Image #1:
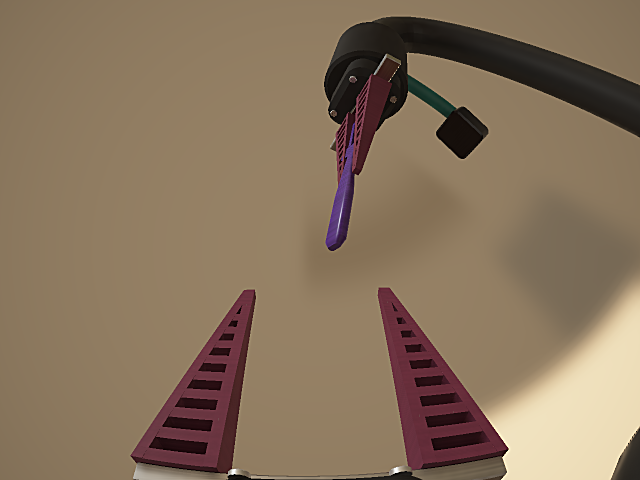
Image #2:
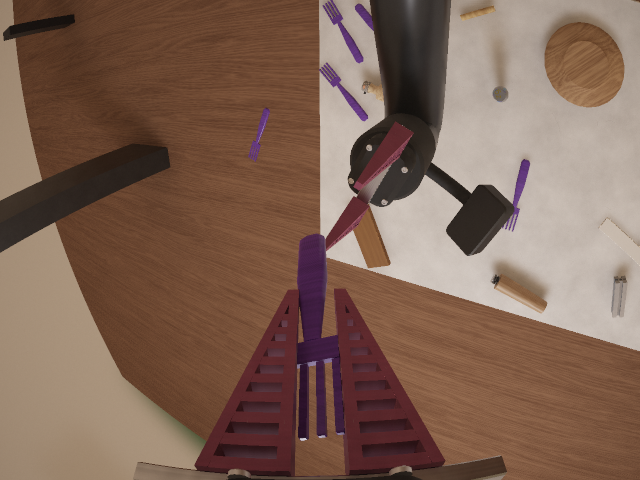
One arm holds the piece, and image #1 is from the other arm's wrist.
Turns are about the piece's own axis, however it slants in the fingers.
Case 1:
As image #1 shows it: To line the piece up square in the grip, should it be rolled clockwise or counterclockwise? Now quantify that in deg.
counterclockwise, 15°
